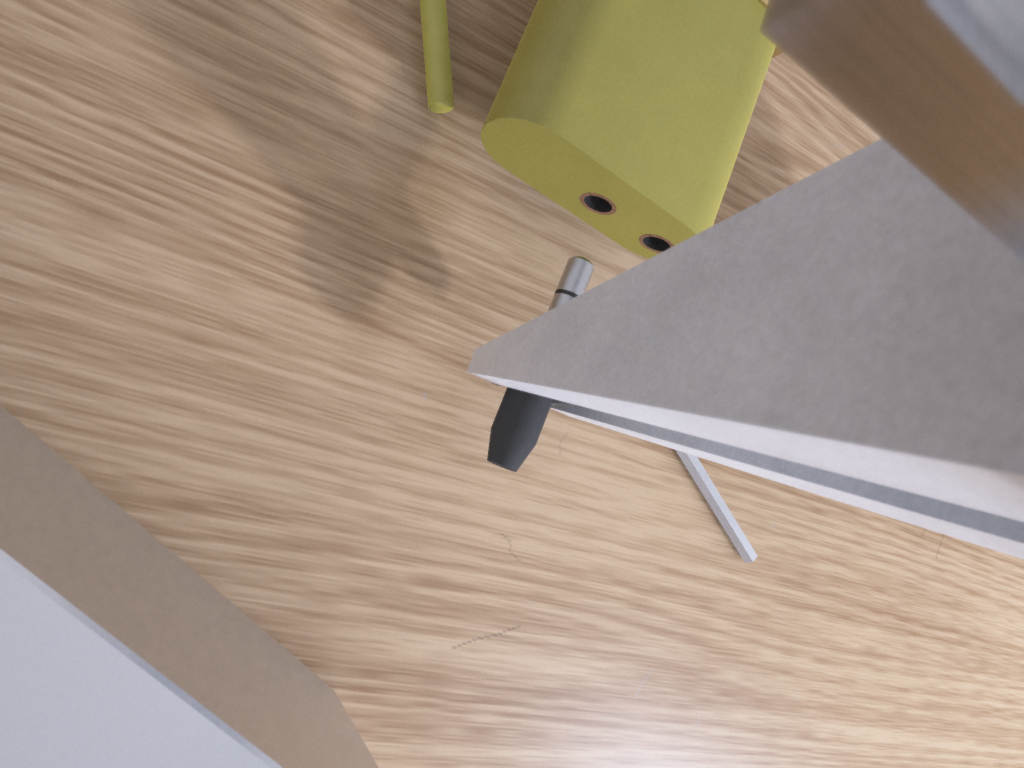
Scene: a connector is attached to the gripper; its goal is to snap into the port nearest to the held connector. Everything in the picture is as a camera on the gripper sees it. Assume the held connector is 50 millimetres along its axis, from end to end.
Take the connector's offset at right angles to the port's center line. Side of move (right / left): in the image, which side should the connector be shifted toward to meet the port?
Left

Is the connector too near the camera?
No

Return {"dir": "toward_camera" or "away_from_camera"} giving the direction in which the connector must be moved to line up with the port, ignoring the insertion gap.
{"dir": "toward_camera"}
